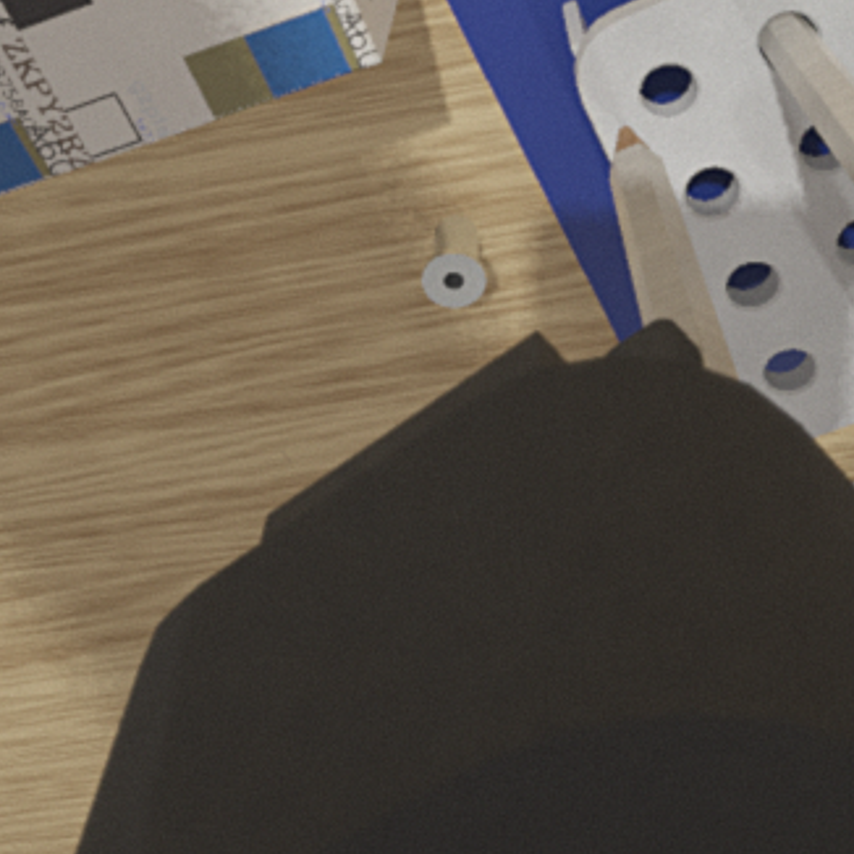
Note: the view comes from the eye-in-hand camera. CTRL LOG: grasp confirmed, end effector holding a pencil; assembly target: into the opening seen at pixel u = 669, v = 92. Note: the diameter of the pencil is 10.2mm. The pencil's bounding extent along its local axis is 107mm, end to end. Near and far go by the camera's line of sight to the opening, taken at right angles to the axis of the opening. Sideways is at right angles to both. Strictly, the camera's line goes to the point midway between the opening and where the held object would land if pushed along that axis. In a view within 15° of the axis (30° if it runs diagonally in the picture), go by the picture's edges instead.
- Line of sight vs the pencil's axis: 25°
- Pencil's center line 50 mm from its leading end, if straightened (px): [660, 257]
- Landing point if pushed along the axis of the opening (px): [622, 122]
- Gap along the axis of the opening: 0 mm
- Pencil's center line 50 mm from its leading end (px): [661, 256]
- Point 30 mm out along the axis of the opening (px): [697, 161]

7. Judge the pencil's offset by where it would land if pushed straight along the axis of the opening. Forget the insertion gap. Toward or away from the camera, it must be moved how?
Toward the camera
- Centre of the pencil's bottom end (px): [622, 122]

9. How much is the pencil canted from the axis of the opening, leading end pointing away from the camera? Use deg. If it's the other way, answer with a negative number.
0

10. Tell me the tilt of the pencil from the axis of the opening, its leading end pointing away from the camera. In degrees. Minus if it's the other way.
0

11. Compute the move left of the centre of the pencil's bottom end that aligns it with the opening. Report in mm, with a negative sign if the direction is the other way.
-11

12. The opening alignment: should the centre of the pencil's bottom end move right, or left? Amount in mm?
Right, 11 mm
